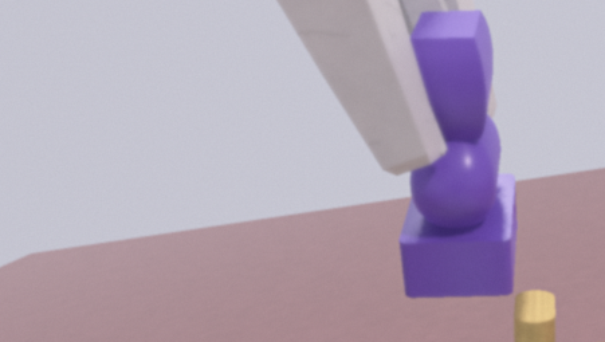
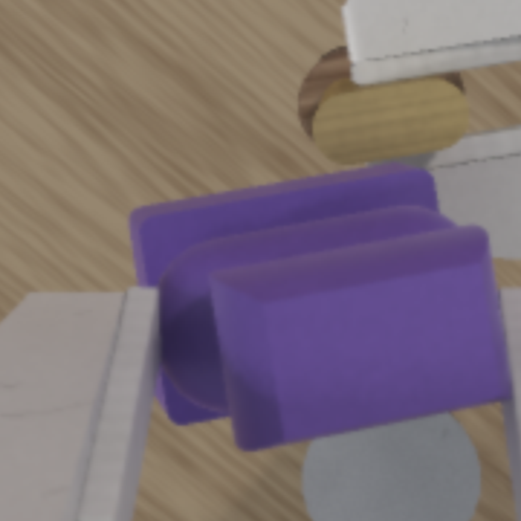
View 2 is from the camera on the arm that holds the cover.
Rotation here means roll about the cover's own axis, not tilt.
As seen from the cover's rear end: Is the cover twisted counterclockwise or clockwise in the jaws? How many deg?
9° counterclockwise
